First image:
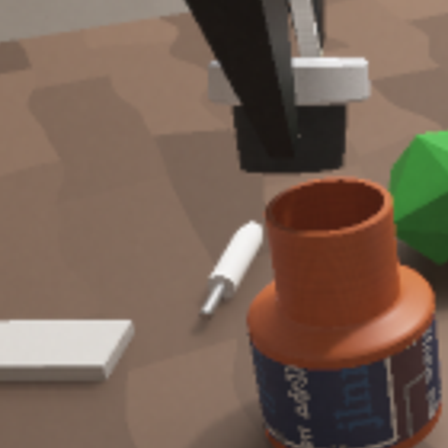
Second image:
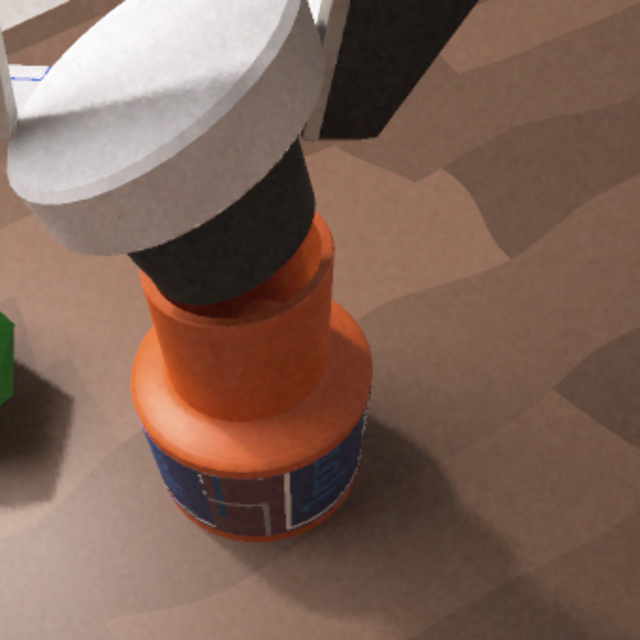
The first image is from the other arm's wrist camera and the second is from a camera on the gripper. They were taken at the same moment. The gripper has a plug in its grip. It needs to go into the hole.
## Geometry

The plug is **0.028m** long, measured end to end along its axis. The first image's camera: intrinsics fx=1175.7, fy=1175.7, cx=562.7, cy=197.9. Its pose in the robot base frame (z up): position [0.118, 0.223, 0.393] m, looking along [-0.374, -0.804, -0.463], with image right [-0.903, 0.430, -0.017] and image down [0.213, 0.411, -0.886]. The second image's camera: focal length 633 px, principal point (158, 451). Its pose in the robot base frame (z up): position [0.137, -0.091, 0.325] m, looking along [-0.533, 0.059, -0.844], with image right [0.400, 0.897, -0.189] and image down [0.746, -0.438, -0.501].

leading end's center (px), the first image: (292, 167)
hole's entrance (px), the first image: (328, 204)
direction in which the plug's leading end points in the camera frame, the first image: [0.00, 0.99, 0.15]
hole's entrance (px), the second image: (234, 253)
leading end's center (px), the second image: (229, 234)
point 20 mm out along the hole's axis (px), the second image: (222, 149)
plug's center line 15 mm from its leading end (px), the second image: (184, 155)
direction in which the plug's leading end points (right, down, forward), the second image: [0.50, 0.46, 0.73]
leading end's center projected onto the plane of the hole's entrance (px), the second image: (236, 287)
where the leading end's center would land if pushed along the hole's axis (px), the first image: (297, 205)
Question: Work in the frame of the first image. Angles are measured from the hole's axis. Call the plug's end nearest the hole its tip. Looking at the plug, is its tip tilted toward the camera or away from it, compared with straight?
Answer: toward
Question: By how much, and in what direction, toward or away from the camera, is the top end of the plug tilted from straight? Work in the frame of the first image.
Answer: 18° away from the camera
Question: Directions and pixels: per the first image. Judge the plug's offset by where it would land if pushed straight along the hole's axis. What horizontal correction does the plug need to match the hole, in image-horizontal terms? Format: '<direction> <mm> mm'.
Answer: right 8.0 mm
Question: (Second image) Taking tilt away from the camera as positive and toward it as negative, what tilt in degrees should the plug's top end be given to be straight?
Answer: -2°
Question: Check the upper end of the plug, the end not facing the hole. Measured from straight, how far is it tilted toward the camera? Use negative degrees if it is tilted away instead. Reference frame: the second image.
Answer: -2°
